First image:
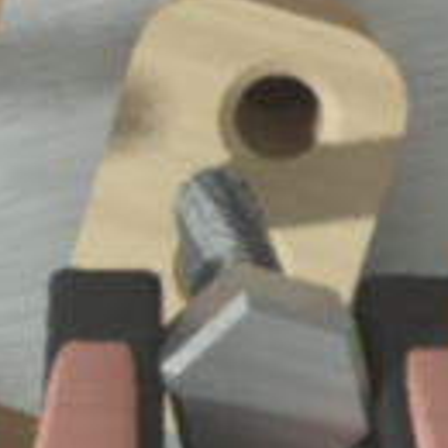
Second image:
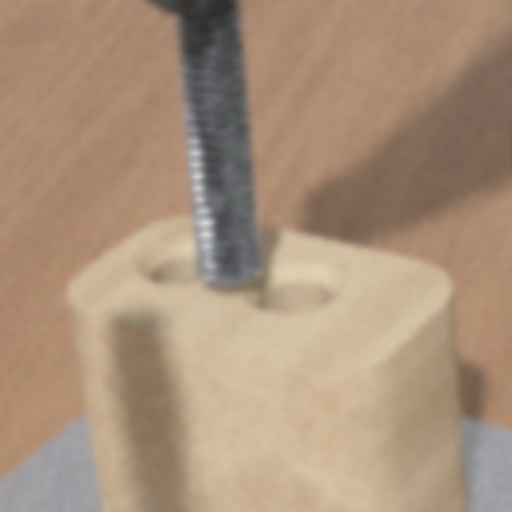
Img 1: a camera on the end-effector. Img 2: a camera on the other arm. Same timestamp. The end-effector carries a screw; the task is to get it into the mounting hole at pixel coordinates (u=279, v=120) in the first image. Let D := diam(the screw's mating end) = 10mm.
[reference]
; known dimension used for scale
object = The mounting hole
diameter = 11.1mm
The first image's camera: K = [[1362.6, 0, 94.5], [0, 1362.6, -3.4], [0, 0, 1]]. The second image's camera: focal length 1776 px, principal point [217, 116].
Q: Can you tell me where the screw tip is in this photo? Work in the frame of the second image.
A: [229, 273]
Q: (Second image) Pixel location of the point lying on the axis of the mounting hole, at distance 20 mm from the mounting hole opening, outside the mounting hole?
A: [170, 143]
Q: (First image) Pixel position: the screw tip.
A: [214, 205]
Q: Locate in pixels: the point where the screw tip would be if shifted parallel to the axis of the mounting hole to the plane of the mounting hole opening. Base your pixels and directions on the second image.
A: [231, 290]
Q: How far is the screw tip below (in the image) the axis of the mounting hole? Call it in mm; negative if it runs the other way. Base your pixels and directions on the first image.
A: 10.2
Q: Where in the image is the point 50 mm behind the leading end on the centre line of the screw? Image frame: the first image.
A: [256, 352]
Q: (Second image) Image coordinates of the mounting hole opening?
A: [185, 261]
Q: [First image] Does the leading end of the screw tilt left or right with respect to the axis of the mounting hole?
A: left
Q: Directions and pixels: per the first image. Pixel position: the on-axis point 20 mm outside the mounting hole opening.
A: [283, 155]
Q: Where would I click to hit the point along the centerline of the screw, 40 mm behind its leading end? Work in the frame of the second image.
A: [207, 11]
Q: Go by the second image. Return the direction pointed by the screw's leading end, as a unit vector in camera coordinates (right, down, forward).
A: [0.08, 0.95, 0.31]
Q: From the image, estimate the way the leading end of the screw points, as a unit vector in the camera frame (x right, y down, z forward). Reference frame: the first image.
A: [0.01, -0.10, 0.99]
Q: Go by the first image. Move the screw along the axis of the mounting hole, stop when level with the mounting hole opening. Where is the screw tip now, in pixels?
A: [214, 199]
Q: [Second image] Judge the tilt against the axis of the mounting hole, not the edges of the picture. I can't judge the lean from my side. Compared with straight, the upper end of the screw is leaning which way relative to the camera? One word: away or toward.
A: away
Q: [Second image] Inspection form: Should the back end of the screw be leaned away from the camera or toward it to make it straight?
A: The back end should be leaned 5° toward the camera.
